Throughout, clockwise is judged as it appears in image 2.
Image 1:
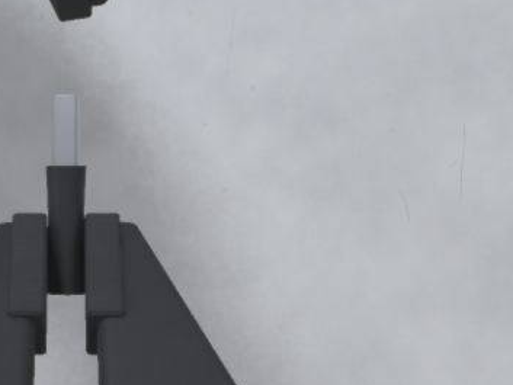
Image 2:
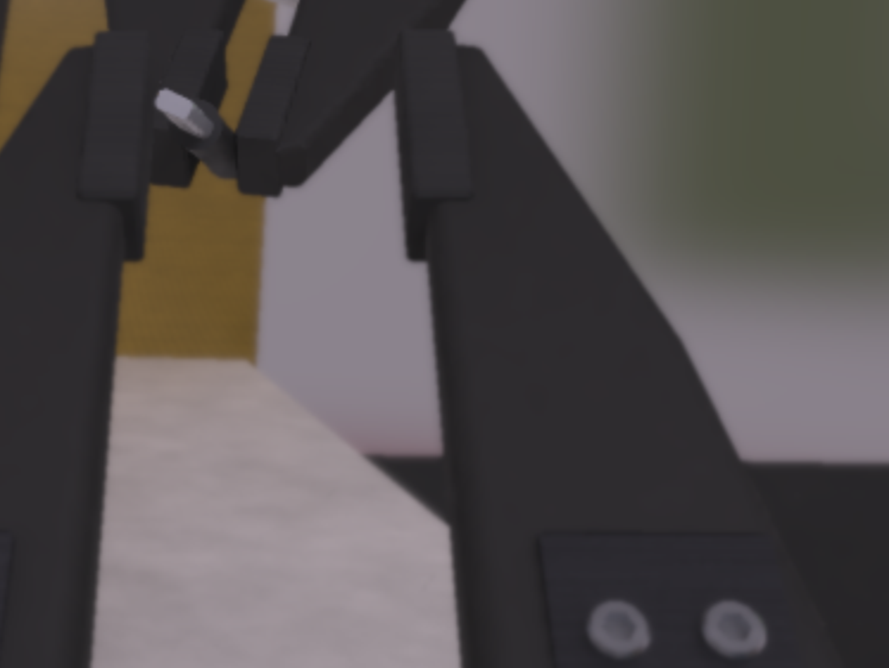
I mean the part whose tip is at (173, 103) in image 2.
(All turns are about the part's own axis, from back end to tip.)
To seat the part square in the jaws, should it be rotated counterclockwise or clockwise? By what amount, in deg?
20° counterclockwise
